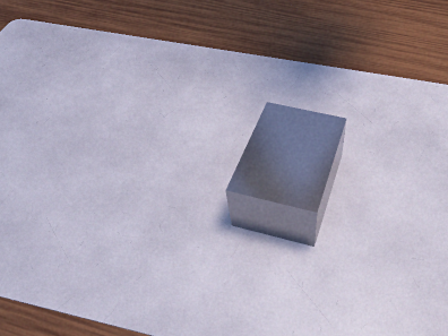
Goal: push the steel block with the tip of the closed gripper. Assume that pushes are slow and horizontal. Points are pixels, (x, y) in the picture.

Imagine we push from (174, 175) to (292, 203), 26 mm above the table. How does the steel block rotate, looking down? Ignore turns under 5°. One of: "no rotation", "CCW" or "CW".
CCW
